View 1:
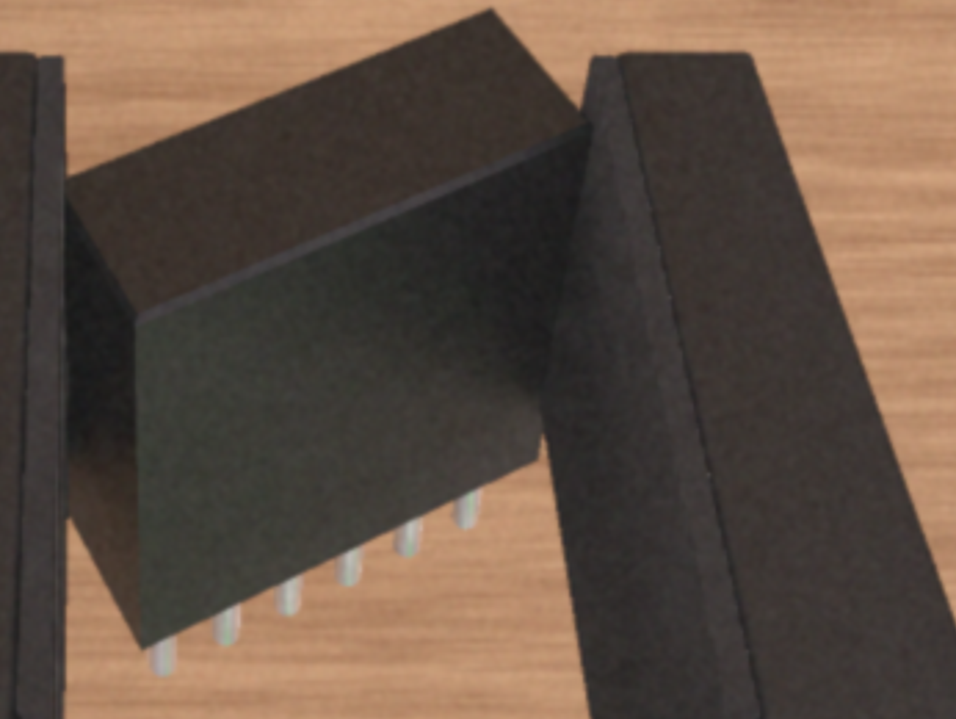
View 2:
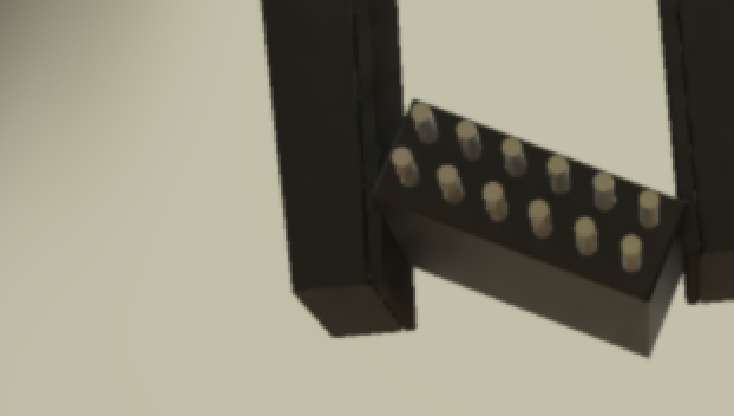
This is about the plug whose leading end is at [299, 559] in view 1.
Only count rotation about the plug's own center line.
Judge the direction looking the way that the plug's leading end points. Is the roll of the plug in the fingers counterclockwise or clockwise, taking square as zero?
Counterclockwise
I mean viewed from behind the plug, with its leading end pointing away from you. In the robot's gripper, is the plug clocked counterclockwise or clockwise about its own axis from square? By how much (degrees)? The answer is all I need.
Counterclockwise, 26°
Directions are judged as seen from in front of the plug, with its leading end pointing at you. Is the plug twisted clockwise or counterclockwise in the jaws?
Clockwise
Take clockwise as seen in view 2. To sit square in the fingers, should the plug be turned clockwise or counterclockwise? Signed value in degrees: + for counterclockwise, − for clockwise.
26
